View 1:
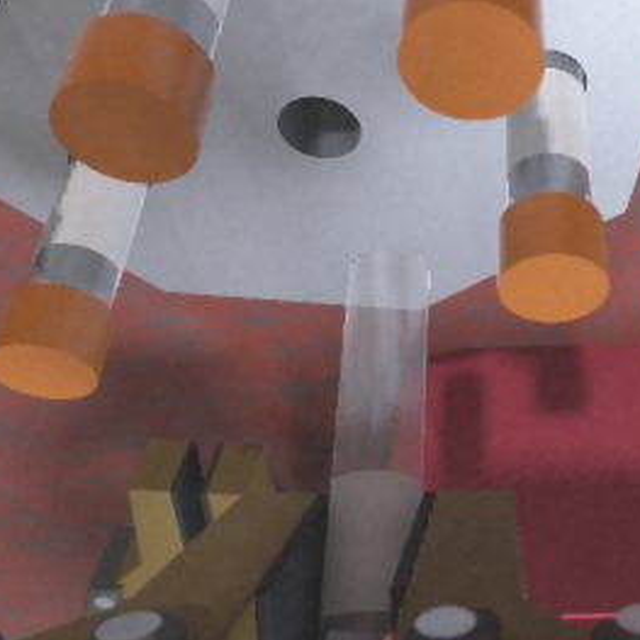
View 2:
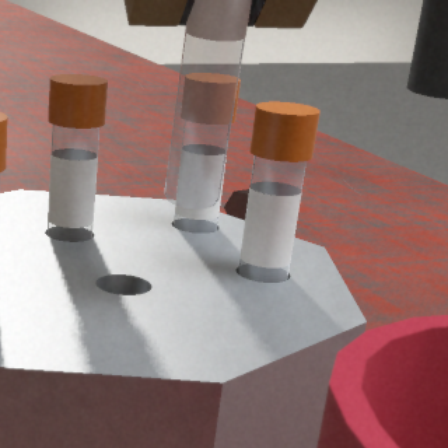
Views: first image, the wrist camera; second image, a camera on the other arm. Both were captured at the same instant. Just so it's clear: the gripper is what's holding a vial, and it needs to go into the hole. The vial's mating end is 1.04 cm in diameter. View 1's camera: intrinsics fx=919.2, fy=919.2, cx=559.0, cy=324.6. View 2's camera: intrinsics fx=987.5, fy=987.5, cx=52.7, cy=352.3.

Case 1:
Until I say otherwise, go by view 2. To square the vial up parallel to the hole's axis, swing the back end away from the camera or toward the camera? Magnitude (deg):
Away, 5°
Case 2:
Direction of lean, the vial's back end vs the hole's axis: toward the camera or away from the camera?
Toward
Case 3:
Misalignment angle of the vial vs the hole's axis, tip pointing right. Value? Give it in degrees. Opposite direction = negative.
-2
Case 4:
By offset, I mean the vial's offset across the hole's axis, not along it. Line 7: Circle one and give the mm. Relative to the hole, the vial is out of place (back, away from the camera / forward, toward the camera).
Forward, toward the camera, 3.8 mm
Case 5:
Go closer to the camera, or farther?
Farther.
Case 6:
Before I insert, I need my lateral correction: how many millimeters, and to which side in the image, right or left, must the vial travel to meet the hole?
11.4 mm, left
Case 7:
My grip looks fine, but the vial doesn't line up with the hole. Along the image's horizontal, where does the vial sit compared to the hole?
To the right of it.
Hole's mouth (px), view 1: [319, 128]
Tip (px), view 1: [389, 267]
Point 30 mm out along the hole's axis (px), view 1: [292, 300]
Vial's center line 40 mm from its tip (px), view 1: [372, 566]
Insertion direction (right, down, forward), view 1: [-0.04, -0.82, 0.58]
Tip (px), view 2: [191, 199]
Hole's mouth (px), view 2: [123, 284]
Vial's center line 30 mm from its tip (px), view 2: [214, 38]
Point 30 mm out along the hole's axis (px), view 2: [136, 137]
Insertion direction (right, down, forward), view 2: [-0.05, 0.90, 0.43]
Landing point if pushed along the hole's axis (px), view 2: [180, 296]
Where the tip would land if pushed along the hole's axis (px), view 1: [399, 160]
